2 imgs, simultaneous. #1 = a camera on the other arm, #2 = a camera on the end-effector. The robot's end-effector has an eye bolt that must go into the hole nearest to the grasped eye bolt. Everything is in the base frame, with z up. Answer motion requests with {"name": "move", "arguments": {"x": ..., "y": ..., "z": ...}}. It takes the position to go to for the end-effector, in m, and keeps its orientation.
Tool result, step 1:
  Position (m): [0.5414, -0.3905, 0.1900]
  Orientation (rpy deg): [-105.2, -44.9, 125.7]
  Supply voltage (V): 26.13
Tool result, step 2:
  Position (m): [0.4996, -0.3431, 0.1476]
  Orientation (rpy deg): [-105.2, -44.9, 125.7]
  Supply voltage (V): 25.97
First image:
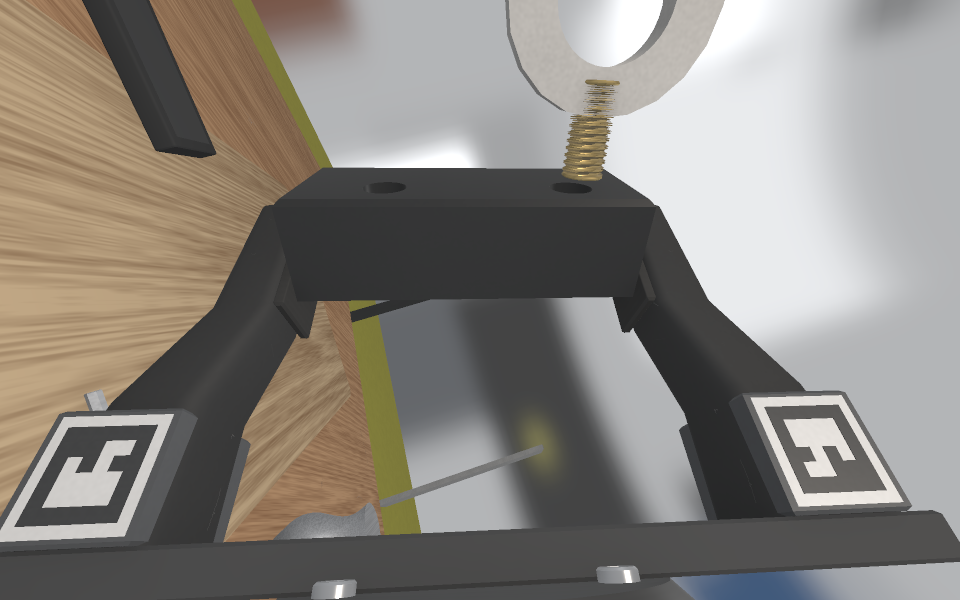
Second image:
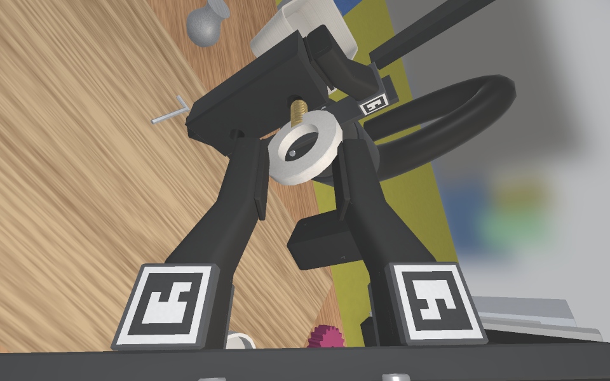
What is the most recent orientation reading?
[-105.2, -44.9, 125.7]

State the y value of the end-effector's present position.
-0.3431
